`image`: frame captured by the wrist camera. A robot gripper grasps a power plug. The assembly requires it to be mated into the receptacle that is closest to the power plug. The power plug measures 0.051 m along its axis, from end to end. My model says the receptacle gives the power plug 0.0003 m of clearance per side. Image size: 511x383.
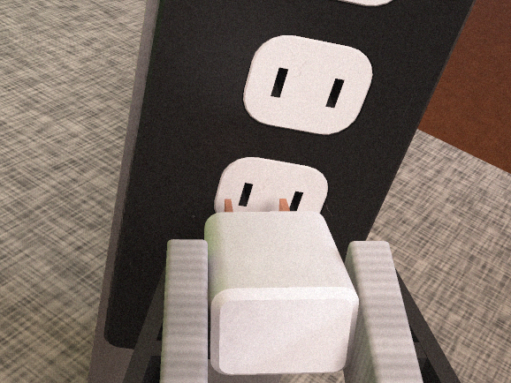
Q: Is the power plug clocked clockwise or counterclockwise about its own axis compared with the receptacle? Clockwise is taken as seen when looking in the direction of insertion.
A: Counterclockwise

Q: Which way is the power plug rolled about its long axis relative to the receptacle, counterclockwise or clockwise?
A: Counterclockwise

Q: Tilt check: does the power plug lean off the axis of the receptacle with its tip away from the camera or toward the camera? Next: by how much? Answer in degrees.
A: Away, 11°

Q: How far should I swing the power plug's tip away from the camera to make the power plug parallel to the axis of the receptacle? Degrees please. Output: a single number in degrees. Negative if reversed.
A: -11

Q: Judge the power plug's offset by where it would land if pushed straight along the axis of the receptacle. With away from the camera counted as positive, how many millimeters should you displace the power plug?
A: 4.2 mm

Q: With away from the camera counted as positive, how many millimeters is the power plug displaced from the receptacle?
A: -4.2 mm

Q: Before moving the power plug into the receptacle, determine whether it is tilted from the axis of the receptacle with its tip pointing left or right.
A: Left

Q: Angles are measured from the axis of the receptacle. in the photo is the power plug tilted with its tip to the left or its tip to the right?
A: left

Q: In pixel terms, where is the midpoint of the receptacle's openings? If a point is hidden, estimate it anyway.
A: [270, 199]

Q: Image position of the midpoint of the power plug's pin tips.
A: [254, 210]

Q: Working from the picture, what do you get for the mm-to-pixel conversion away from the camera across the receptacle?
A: 3.3

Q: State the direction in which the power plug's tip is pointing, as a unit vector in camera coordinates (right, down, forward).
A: [-0.03, -0.48, 0.87]

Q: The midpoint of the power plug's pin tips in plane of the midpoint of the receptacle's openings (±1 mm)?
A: No

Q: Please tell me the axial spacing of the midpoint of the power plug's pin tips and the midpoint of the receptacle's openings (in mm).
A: 9.5 mm

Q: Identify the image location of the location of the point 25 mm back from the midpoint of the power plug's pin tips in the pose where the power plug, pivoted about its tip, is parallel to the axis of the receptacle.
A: [262, 282]

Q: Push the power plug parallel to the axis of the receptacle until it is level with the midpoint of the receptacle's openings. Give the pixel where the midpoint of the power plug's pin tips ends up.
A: [251, 187]

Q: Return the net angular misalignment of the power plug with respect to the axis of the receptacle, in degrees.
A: 11°
